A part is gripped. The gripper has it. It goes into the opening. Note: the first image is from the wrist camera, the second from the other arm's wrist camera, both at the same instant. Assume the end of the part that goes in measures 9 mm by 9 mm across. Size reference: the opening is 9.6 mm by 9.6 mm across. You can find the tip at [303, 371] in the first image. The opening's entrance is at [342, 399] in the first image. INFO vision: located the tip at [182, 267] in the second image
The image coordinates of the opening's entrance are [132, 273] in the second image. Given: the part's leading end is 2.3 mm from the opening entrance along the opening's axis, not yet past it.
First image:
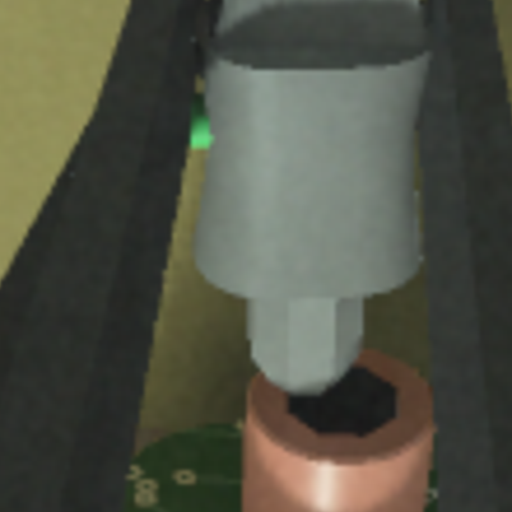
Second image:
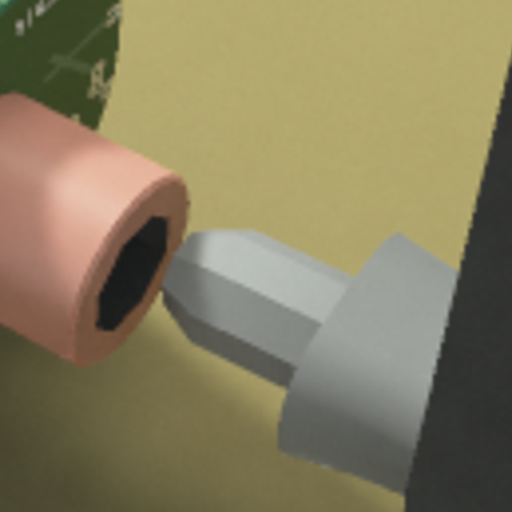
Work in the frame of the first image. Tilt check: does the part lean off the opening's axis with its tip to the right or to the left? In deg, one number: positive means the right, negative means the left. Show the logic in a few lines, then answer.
Tip at [303, 371]
30 mm back along its center line: [313, 79]
If it were straight, that would be at [323, 74]
The difference has a component of 9.6 px to the left
At about 13.09 px/mm, that's 9.6 / 13.09 = 0.7 mm
Its back end leans asin(0.7 / 30) = 1° that way, so its tip points to the right
=> 1
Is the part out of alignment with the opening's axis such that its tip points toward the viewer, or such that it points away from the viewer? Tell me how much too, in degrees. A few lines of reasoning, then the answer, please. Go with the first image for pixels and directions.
Tip at [303, 371]
30 mm back along its center line: [313, 79]
If it were straight, that would be at [323, 74]
The difference has a component of 5.5 px toward the viewer
At about 6.31 px/mm, that's 5.5 / 6.31 = 0.9 mm
Its back end leans asin(0.9 / 30) = 2° that way, so its tip points away from the viewer
=> 2 degrees away
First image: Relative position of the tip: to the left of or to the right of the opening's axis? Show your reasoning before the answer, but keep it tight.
Tip at [303, 371], opening at [342, 399]
Gap along the axis ≈ 2.3 mm
Pushed straight in, it lands at [302, 391]
Its miss has a component of 40.4 px to the left
Scale that way ≈ 11.72 px/mm
Offset = 40.4 / 11.72 = 3.4 mm
=> Left
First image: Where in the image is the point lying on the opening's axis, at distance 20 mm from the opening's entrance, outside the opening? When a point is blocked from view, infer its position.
[357, 213]
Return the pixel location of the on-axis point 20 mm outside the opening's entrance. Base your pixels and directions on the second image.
[363, 397]
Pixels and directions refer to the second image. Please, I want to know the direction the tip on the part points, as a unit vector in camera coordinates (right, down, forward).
[-0.82, -0.44, 0.37]
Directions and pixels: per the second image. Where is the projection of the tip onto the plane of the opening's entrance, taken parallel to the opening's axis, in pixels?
[157, 253]
